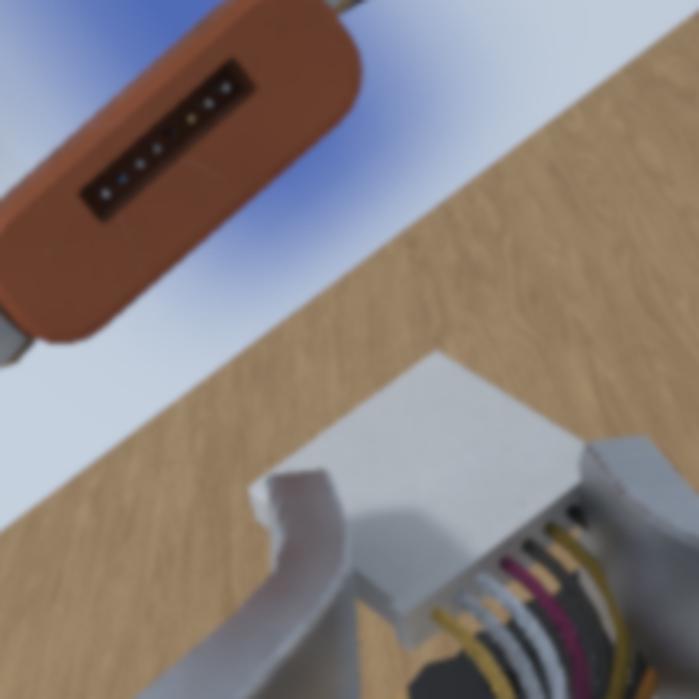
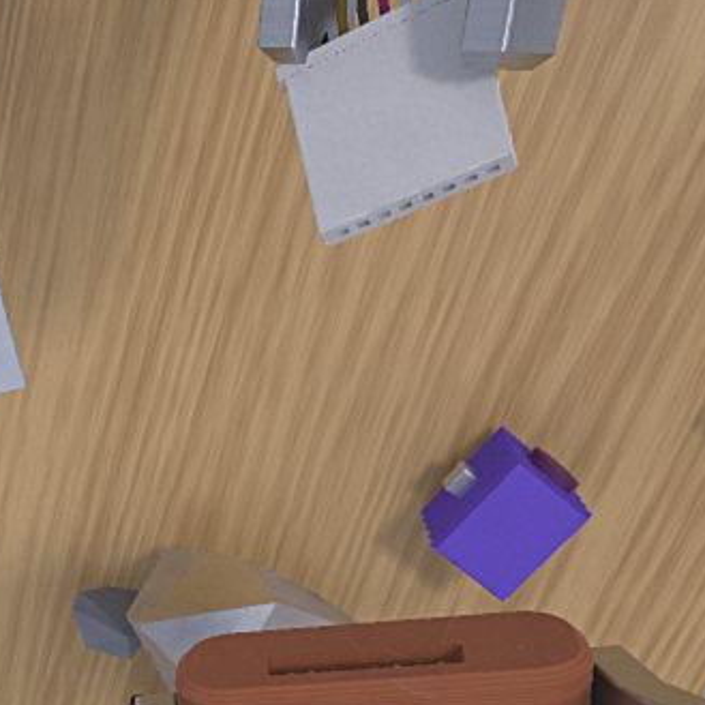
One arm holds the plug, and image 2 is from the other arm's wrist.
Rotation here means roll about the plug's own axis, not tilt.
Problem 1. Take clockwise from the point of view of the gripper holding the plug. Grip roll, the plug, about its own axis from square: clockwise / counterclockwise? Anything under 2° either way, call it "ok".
counterclockwise
